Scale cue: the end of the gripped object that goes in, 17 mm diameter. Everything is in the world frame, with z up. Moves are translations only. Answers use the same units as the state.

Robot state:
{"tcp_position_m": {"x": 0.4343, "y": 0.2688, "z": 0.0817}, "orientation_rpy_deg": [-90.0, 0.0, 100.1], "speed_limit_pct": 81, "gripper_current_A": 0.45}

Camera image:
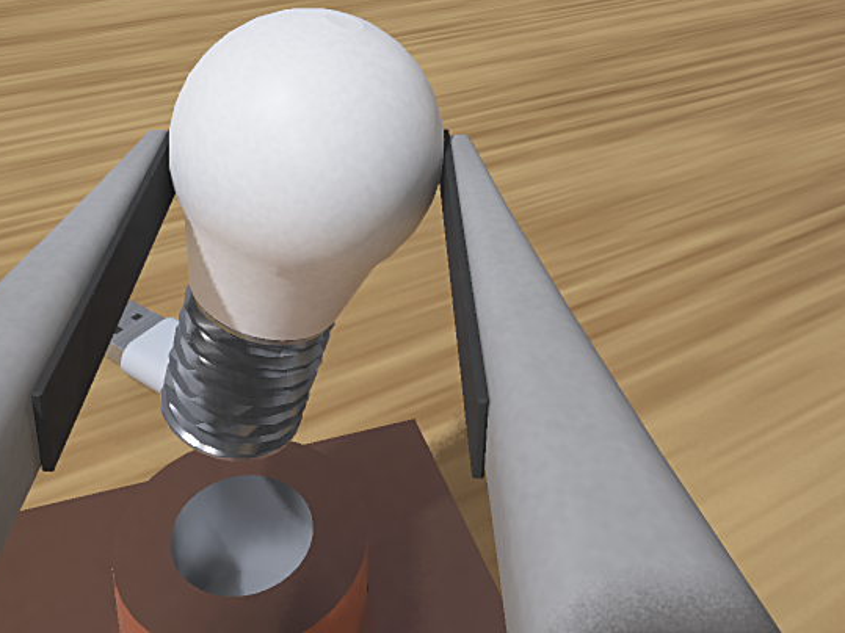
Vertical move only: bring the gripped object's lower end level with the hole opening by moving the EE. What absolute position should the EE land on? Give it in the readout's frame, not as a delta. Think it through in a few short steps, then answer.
Now at {"x": 0.4343, "y": 0.2688, "z": 0.0817}
Move by {"x": 0.0000, "y": 0.0000, "z": -0.0205}
x: 0.4343 + 0.0000 = 0.4343
y: 0.2688 + 0.0000 = 0.2688
z: 0.0817 - 0.0205 = 0.0612
So: {"x": 0.4343, "y": 0.2688, "z": 0.0612}
